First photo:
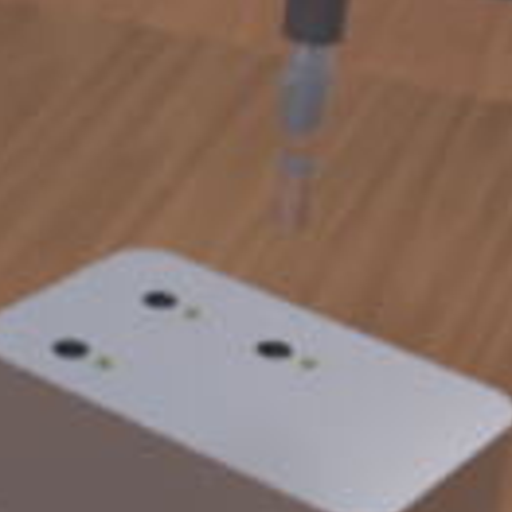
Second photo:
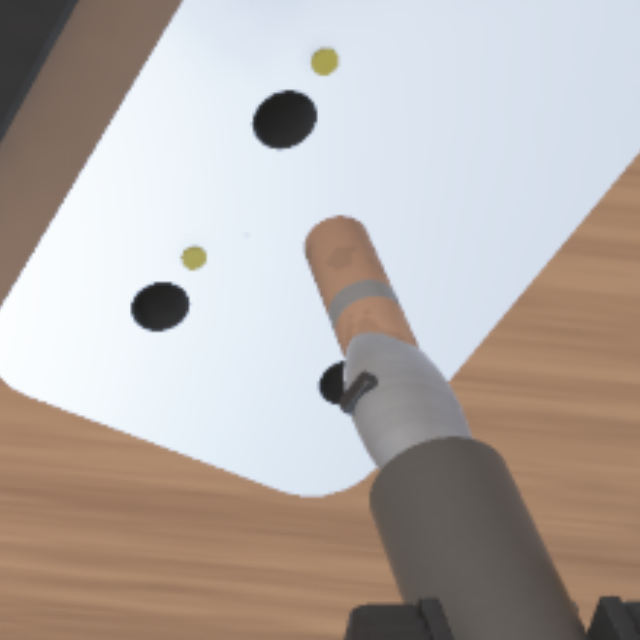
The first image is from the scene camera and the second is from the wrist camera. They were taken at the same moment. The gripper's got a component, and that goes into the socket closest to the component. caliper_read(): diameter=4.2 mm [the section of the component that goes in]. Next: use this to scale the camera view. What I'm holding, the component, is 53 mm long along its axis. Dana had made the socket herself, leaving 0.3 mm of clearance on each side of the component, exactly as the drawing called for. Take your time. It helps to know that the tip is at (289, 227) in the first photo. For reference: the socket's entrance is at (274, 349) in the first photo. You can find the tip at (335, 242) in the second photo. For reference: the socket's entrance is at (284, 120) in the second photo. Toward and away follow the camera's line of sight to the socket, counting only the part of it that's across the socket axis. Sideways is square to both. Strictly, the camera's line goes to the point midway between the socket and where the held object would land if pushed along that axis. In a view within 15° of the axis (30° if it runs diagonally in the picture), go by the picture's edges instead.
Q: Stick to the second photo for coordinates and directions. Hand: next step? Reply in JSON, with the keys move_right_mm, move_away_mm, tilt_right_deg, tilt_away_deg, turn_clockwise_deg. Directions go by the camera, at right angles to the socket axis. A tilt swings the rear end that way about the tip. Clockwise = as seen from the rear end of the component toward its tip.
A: {"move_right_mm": 0.0, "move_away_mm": 0.0, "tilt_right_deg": 0, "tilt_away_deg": 0, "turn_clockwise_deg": 0}
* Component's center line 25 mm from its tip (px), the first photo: (312, 37)
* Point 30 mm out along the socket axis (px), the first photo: (300, 134)
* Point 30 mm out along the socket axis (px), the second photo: (381, 352)
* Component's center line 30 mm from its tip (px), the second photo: (463, 550)
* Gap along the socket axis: 17.5 mm
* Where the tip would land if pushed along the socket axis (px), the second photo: (284, 120)
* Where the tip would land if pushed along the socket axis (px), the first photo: (274, 349)
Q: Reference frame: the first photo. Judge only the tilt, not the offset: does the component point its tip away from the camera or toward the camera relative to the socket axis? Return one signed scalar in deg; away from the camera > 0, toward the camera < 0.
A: 0
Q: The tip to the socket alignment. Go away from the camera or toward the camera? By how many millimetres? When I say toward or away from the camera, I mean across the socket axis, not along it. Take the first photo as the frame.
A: 0.0 mm
